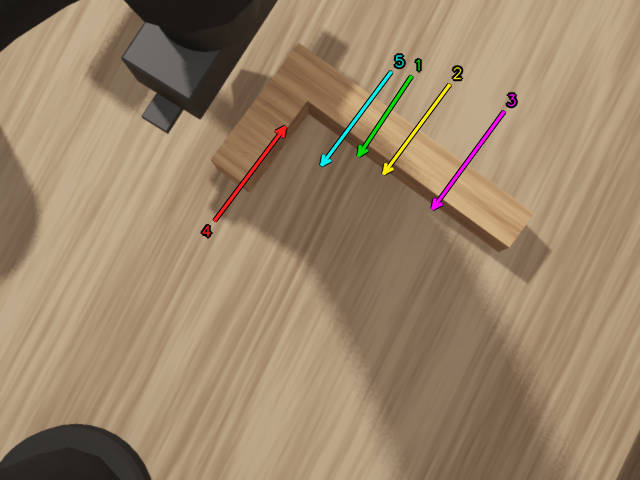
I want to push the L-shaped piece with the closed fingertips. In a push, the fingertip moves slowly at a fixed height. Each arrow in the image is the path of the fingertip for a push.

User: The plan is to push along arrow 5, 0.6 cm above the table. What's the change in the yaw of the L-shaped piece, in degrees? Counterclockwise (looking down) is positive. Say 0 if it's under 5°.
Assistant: 30
